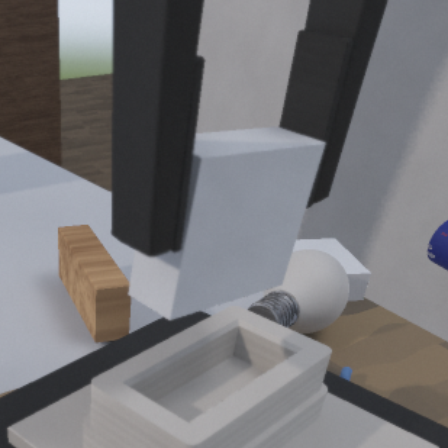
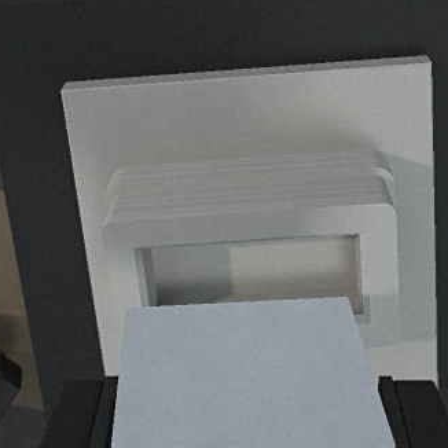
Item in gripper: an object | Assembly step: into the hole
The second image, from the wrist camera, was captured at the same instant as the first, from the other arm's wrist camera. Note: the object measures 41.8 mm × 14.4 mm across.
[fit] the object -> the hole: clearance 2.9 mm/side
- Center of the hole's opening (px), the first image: x=216, y=364
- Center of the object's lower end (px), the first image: x=208, y=290
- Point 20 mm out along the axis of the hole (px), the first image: x=227, y=298
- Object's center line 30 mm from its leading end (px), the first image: x=237, y=165
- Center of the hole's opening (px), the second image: x=253, y=285
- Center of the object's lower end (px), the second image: x=238, y=333
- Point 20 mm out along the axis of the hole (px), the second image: x=253, y=346
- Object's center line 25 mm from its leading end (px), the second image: x=248, y=438
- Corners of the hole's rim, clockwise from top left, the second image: x=140, y=252, x=360, y=237, x=364, y=318, x=151, y=332
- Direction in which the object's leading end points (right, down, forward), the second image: [-0.08, -0.30, 0.95]
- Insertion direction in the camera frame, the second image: [0.01, -0.27, 0.96]
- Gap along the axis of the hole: 21.5 mm
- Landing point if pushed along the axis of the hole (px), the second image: x=240, y=269
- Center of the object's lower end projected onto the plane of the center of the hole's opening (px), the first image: x=198, y=361
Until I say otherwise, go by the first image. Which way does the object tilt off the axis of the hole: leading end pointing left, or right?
Left
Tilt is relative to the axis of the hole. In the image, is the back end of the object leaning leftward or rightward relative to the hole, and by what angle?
Rightward, 5°
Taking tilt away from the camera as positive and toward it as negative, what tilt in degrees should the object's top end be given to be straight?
-3°
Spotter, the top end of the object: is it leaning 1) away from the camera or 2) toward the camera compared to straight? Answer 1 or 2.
1
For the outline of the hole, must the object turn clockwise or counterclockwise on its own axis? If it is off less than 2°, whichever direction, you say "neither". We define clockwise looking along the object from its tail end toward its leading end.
Counterclockwise
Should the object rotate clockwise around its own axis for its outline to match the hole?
No
